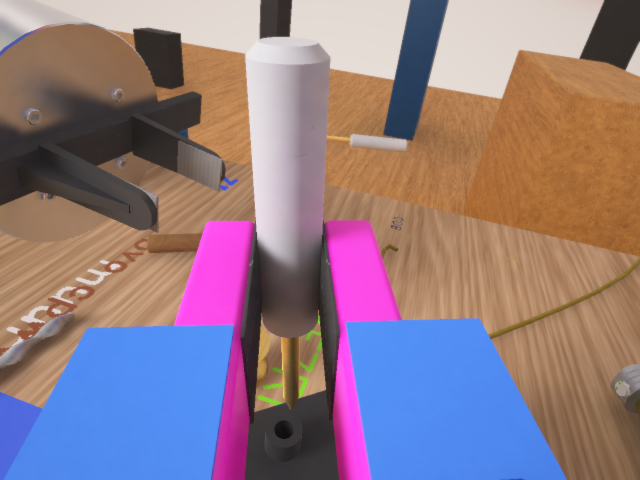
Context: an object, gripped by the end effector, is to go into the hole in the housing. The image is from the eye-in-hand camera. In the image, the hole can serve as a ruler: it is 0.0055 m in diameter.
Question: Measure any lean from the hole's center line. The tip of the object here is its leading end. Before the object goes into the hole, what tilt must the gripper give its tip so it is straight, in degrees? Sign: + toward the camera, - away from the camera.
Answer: +2°
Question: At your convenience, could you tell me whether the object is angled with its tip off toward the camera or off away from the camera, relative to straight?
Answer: Away
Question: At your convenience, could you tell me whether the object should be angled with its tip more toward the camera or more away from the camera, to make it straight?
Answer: Toward
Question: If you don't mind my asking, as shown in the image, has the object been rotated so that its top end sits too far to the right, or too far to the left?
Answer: Its top end sits 4° too far to the left.
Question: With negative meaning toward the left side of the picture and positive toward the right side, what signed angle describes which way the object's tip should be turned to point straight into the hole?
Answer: -4°
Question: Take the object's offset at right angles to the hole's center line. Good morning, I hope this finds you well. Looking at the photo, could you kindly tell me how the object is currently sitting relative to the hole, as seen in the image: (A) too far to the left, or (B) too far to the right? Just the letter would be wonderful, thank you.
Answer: B
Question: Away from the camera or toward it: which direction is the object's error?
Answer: Away from the camera.
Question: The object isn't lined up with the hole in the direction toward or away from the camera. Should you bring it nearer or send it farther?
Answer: Nearer
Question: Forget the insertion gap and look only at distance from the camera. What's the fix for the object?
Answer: Move it toward the camera.
